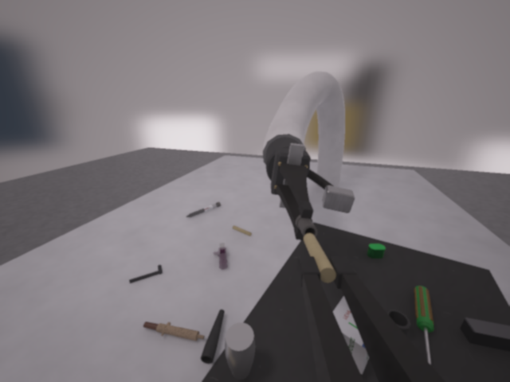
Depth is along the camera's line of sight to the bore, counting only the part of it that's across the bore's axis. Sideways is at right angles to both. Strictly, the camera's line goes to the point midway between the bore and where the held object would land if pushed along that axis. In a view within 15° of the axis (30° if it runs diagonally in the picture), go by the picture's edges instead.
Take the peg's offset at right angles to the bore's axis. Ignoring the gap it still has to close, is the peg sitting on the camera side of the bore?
Yes
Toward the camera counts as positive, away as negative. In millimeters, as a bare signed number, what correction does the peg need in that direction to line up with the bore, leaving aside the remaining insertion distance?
-5.1
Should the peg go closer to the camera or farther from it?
Farther
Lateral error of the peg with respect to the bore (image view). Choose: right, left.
Left
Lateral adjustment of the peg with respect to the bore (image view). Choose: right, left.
Right
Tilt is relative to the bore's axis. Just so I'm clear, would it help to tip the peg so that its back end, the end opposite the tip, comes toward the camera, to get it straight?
No
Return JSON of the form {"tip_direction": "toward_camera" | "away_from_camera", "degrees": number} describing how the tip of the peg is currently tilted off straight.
{"tip_direction": "away_from_camera", "degrees": 4}
